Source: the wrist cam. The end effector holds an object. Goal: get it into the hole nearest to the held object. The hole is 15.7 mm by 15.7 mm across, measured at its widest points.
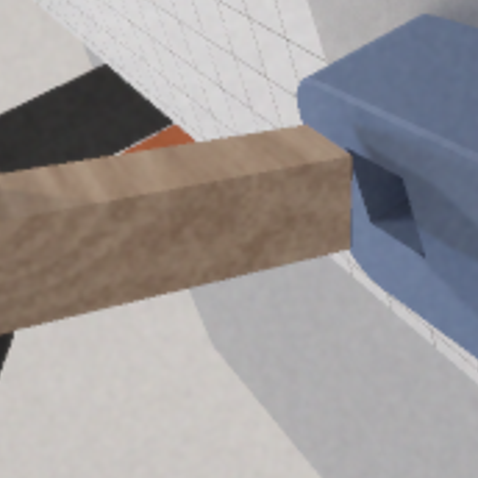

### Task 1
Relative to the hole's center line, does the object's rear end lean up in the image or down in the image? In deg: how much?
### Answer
Up, 18.1°
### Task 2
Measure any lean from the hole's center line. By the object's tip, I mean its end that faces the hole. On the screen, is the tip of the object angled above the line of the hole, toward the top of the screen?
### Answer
No
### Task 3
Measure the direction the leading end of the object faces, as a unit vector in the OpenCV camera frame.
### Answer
[0.88, -0.14, 0.46]
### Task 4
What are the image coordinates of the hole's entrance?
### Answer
(385, 201)
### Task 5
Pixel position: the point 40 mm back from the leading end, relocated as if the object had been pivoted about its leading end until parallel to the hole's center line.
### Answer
(90, 331)
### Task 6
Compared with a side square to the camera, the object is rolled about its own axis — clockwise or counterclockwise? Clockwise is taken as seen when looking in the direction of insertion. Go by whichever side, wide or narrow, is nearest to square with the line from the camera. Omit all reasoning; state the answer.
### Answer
Clockwise
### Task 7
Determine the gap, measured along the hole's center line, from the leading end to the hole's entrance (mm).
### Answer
8.1 mm
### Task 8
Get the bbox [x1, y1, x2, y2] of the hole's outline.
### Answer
[345, 147, 426, 258]
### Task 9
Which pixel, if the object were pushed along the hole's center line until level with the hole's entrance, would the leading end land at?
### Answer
(371, 158)
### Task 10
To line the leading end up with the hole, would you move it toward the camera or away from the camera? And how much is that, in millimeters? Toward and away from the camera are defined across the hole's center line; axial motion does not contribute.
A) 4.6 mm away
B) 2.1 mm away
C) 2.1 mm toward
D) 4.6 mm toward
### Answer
A
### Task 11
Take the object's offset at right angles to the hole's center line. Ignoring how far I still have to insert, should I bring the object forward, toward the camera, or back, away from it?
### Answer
I should bring it back.
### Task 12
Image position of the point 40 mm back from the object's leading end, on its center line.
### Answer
(59, 238)
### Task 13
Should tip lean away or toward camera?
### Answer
toward
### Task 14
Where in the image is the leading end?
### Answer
(329, 184)
